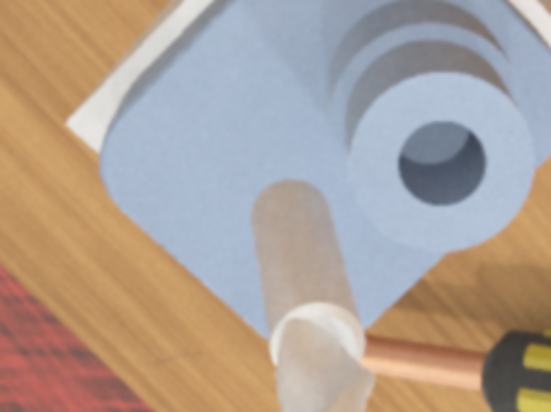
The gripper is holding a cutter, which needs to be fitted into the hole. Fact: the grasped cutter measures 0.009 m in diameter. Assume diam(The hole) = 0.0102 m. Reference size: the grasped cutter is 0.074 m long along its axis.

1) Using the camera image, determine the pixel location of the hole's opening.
(442, 163)
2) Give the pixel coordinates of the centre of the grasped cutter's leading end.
(289, 212)
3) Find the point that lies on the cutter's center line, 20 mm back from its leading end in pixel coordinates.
(306, 288)
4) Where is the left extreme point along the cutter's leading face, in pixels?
(258, 218)
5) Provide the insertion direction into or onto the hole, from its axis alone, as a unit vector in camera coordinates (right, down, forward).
[-0.07, -0.34, 0.94]
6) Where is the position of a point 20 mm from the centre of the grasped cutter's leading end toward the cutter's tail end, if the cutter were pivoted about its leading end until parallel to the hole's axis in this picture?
(288, 270)
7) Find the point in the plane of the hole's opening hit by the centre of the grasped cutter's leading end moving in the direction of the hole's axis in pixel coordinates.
(290, 207)
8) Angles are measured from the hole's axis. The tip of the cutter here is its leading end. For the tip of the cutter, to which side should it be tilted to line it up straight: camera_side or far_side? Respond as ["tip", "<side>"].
["tip", "far_side"]
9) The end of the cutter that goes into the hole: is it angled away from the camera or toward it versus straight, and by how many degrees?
Toward the camera, 6.4°
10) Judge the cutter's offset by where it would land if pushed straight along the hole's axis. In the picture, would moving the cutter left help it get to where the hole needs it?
No
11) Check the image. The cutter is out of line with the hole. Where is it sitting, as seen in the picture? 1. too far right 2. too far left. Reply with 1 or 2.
2
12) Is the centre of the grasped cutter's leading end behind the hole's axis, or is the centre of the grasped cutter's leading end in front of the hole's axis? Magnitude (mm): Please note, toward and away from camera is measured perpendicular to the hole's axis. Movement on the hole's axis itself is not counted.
2.8 mm behind
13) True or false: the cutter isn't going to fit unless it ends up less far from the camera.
True
